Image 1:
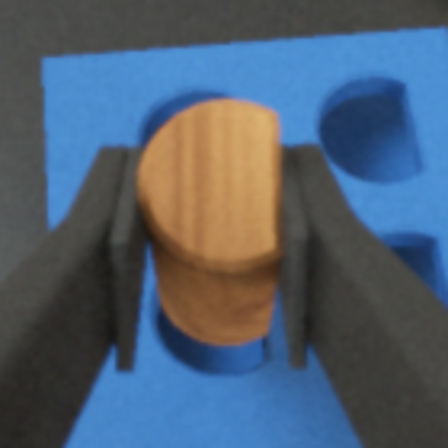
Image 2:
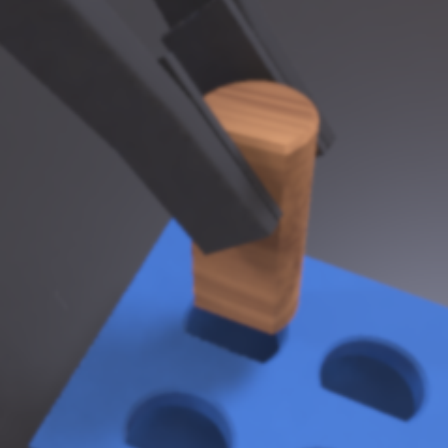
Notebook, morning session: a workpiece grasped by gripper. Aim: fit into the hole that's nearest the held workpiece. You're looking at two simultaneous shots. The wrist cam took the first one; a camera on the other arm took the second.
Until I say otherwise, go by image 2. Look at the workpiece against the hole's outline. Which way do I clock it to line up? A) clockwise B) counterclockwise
B

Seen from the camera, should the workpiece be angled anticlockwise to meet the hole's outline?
Yes

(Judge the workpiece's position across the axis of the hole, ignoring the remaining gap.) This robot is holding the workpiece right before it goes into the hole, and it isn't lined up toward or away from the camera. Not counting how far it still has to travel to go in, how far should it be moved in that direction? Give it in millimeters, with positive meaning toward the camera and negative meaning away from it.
-1.0 mm

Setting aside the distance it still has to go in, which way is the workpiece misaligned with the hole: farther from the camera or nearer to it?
Nearer

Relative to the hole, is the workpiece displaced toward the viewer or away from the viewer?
Toward the viewer

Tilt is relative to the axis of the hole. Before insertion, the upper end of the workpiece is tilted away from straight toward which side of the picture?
Left

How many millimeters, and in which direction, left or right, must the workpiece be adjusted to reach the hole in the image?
0.8 mm, left

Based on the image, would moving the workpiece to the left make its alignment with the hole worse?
No

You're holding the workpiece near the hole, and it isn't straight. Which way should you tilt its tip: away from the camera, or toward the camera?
away
